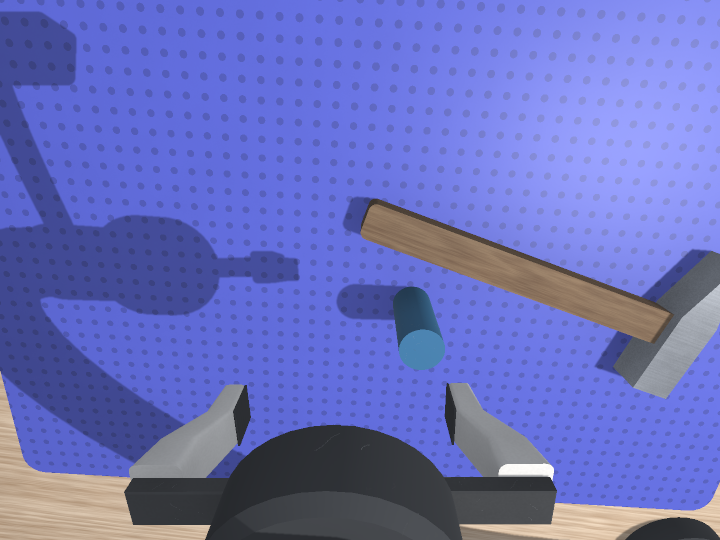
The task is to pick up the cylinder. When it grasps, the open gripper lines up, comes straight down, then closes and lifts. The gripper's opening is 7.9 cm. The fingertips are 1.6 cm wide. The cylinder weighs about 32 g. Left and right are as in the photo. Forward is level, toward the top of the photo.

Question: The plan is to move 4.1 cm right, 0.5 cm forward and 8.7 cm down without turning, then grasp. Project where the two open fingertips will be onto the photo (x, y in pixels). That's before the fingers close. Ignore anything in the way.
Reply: (355, 301) and (490, 300)

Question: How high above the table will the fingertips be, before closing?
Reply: 5.1 cm

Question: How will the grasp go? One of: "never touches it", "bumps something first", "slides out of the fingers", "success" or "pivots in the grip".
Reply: never touches it

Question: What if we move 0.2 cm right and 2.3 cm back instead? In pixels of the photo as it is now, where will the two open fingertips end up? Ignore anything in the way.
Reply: (258, 447) and (446, 446)

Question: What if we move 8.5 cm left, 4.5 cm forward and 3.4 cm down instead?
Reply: (68, 266) and (245, 264)

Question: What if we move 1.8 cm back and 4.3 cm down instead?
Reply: (273, 378) and (428, 376)

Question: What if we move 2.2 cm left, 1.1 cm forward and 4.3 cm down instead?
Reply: (224, 326) and (386, 324)

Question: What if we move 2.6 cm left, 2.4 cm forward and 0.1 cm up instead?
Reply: (174, 348) and (380, 346)

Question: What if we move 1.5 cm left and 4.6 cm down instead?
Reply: (243, 343) and (400, 342)

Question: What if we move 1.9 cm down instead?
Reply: (260, 373) and (437, 372)

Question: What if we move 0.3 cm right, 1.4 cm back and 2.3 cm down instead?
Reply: (270, 395) and (440, 394)
